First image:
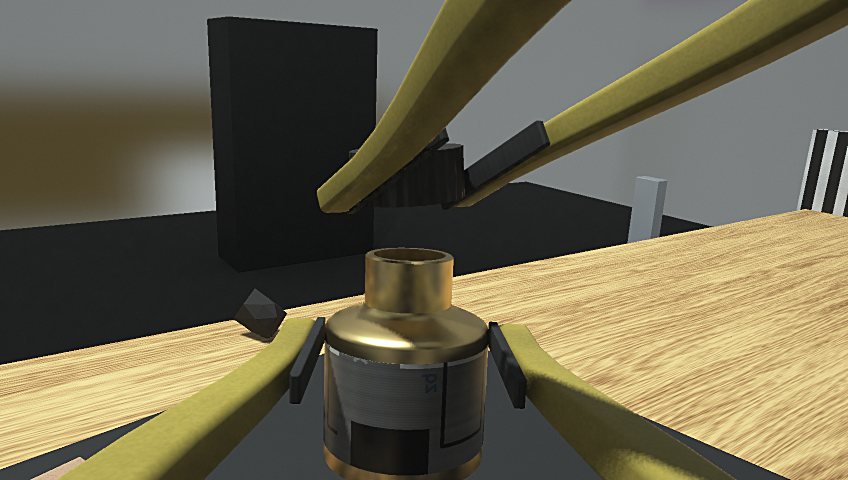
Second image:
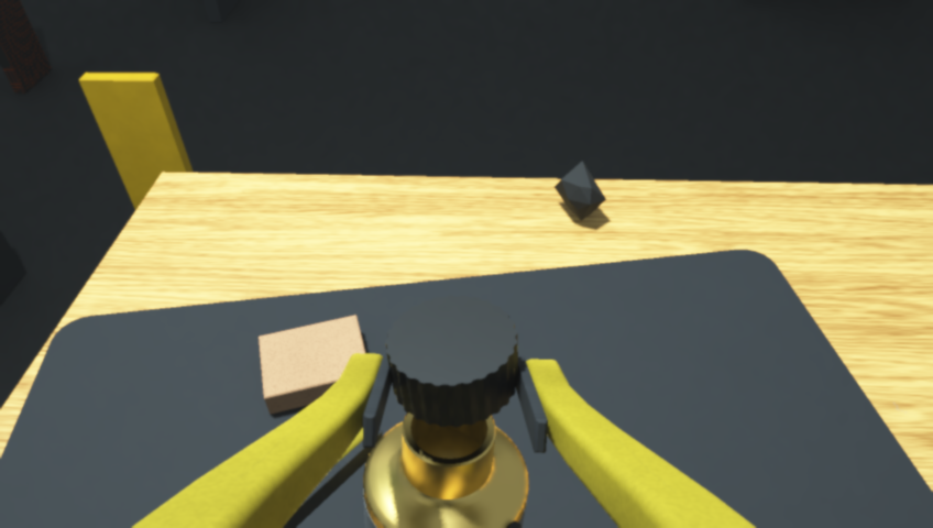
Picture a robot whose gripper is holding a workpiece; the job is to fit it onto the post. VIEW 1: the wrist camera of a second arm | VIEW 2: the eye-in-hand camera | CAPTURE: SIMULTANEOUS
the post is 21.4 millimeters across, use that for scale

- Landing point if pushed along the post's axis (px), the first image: (407, 252)
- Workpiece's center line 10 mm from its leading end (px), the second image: (452, 344)

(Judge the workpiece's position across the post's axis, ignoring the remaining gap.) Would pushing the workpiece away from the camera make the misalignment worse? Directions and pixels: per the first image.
Yes
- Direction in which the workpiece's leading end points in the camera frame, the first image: [0.05, 0.97, 0.22]
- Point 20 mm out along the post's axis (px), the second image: (452, 363)

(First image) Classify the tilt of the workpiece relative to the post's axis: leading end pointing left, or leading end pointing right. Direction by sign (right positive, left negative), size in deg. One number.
5

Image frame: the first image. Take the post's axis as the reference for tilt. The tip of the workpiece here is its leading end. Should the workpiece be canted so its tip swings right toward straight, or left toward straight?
Left
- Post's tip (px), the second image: (449, 426)
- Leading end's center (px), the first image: (408, 197)
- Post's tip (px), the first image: (409, 254)

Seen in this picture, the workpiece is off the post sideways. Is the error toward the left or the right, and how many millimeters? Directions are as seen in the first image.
Toward the left, 0.7 mm

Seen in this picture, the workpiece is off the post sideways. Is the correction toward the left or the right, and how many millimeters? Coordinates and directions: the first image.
Toward the right, 0.7 mm

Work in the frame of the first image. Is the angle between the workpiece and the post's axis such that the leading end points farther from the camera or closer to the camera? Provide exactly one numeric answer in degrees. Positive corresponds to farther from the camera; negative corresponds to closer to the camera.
4
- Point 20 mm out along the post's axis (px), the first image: (412, 171)
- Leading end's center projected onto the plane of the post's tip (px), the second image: (453, 419)
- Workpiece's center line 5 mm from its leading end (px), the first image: (407, 177)
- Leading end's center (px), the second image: (455, 377)
